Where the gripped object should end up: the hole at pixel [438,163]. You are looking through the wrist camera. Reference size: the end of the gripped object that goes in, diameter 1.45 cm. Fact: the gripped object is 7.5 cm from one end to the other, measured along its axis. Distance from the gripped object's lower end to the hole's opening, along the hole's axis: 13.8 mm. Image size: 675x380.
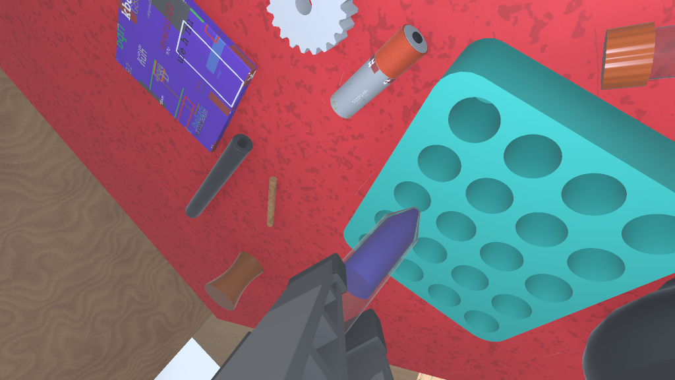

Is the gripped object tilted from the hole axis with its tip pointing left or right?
right

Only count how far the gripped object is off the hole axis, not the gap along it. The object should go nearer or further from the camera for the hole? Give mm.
Nearer, 13.7 mm.

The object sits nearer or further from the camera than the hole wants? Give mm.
Further, 13.7 mm.
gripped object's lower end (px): (416, 210)
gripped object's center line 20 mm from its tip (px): (389, 241)
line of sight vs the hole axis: 36°
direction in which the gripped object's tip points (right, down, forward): [0.61, -0.50, 0.62]
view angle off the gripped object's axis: 44°
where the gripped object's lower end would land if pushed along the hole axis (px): (427, 189)
